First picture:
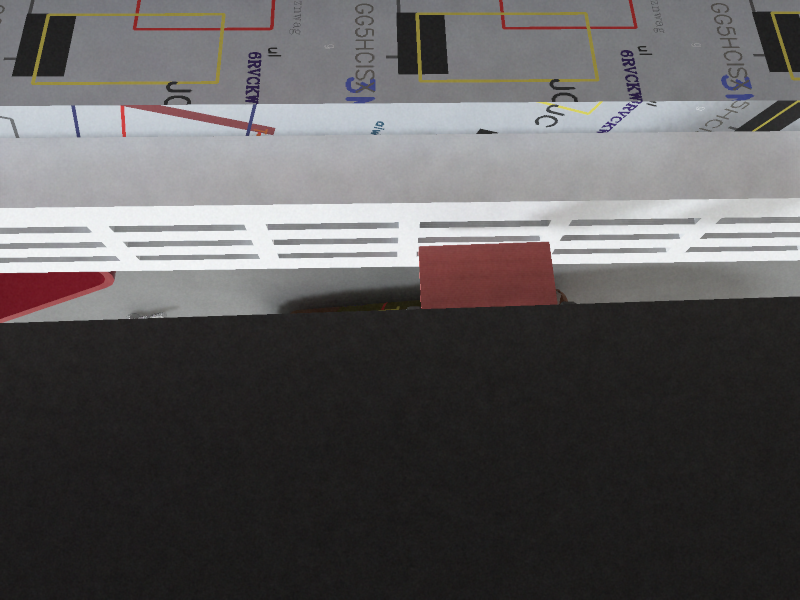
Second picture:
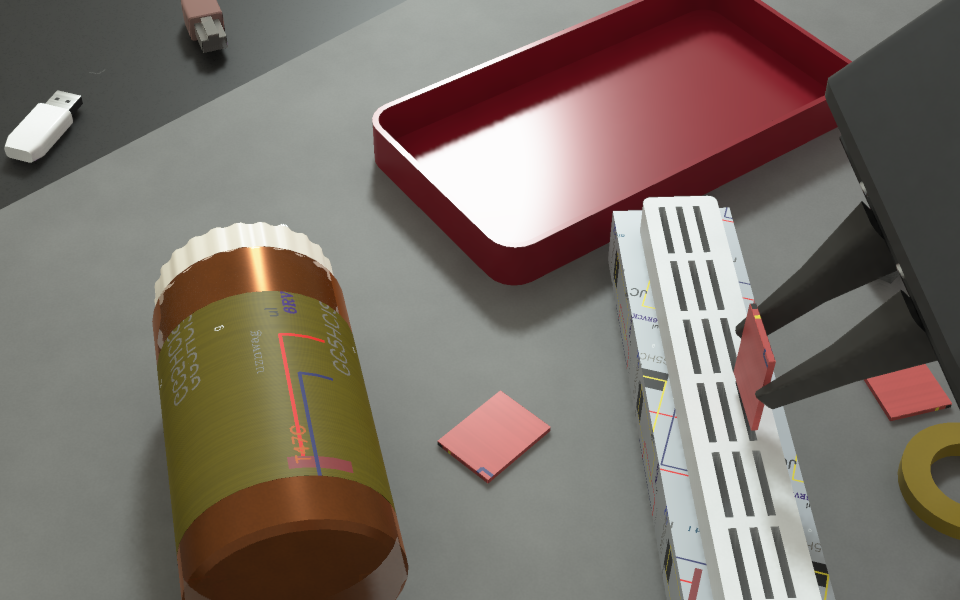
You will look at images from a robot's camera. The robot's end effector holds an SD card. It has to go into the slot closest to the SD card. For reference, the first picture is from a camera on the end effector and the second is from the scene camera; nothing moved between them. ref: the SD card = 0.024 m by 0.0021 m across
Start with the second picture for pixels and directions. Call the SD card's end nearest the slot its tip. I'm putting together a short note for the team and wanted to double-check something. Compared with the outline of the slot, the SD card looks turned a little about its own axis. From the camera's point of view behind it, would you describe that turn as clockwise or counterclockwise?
Counterclockwise
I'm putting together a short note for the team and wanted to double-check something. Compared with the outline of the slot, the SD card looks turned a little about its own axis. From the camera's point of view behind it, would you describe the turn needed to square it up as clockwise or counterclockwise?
Clockwise
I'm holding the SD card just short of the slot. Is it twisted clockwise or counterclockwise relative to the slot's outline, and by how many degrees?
Counterclockwise, 3 degrees.
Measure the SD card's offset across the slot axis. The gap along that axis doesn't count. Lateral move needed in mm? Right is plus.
1 mm
